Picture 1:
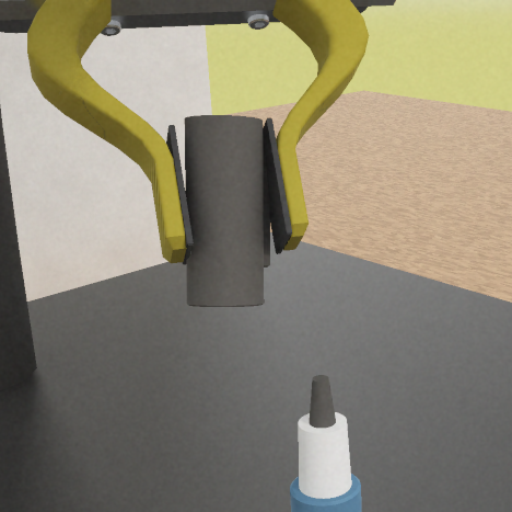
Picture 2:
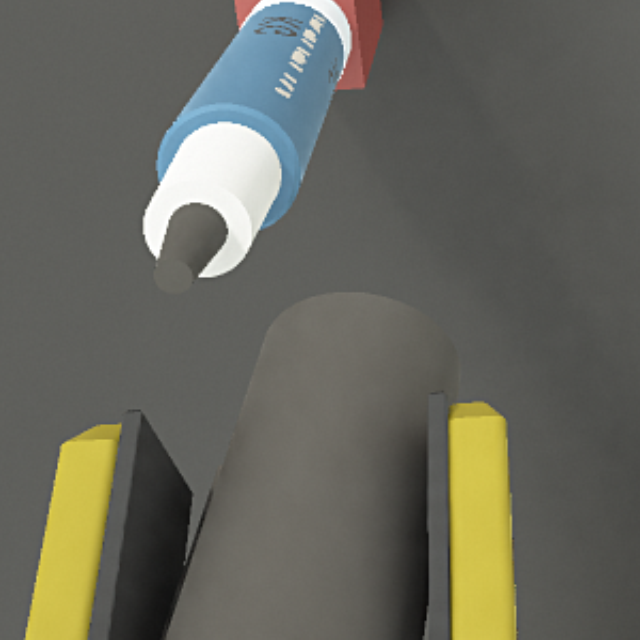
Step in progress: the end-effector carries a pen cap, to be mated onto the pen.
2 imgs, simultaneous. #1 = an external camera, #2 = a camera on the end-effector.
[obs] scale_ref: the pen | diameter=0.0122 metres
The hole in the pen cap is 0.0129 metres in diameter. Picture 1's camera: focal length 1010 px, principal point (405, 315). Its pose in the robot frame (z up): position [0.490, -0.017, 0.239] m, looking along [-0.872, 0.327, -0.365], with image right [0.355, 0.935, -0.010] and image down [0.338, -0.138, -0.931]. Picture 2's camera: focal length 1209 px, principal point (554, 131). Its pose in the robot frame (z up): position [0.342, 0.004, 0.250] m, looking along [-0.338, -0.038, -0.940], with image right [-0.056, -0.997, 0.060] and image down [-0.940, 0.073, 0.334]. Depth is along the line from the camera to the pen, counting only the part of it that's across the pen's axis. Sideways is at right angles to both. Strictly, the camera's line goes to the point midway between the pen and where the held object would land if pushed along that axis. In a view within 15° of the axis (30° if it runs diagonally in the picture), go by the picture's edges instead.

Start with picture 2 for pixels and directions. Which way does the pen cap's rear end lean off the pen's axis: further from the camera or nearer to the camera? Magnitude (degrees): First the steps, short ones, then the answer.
If it were straight, the pen cap would be seen about 31° from end-on
It's seen about 48° from end-on
Its rear end leans 48 - 31 = 17° further from the camera, so its leading end points nearer to the camera
So: further, 17°
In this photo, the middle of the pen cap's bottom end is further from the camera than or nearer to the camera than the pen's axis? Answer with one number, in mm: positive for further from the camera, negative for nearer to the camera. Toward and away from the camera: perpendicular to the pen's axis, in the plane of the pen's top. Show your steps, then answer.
Picture 2: leading end at (362, 362), pen at (173, 276)
Picture 1: leading end at (225, 304), pen at (320, 378)
Let g be the gap along the axis, d the offset away from picture 2's camera, and s the offset to the right in picture 2
s ≈ 17.6 mm
In picture 2 it looks -0.1 mm out along the axis: 0.49 g + 0.86 d - 0.13 s = -0.1
In picture 1 it looks 16.1 mm out along the axis: 0.91 g + 0.41 d + 0.07 s = 16.1
Solving: g = 20.4 mm, d = -9.1 mm
So: -9.1
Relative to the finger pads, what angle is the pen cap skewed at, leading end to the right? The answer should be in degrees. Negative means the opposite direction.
6
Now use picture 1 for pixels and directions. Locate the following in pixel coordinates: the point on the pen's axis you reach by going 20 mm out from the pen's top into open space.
(316, 293)
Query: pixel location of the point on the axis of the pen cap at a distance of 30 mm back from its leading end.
(224, 158)
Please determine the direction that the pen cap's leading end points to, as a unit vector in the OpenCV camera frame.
[0.00, 1.00, 0.08]
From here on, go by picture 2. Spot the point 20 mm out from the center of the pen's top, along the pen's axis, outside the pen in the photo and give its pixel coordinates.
(113, 389)
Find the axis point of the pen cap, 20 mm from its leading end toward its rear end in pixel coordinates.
(309, 586)
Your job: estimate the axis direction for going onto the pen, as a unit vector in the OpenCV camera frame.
[-0.06, -0.33, 0.94]
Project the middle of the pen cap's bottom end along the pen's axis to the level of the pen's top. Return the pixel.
(381, 250)
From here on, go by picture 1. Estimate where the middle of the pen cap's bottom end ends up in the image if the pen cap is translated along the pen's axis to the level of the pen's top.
(232, 395)
